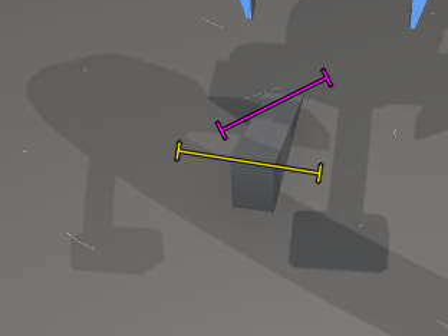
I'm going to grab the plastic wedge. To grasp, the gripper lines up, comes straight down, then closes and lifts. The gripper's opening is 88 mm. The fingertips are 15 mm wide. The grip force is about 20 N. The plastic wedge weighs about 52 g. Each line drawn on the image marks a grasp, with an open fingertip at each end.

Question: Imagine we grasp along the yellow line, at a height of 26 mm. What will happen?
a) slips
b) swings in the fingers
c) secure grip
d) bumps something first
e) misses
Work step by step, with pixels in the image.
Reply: Open fingertips: (178, 150) and (319, 173)
Way in: clear.
The fingers overlap it by 11 mm from their tips.
Width at the pads: 25 mm
Once gripped, the pads press on it head-on.
Weight: about 52 g
Center of mass: (265, 150), 24 mm horizontally from the middle of where it's gripped
The pads can hold that.
Answer: c
